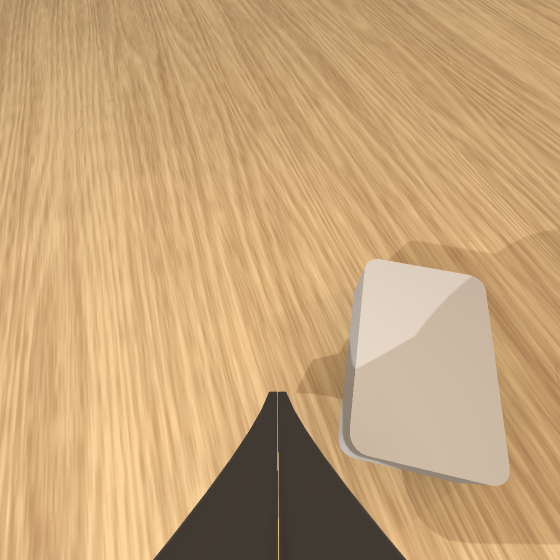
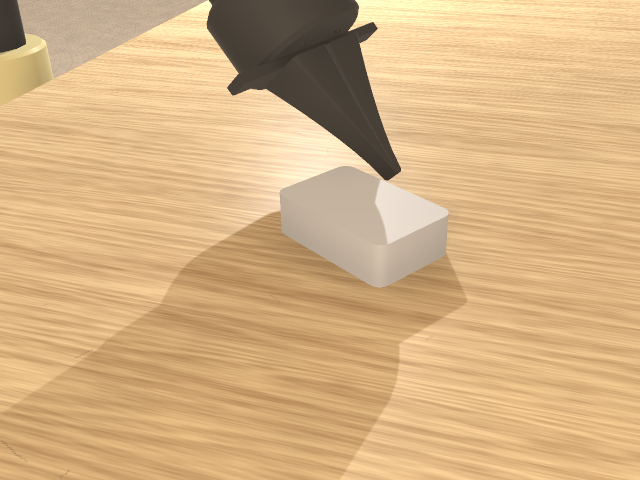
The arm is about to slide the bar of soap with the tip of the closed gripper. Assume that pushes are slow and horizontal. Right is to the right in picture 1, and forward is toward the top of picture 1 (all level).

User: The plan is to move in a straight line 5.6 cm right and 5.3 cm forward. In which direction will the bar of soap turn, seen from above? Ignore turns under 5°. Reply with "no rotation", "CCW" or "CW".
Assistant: CW
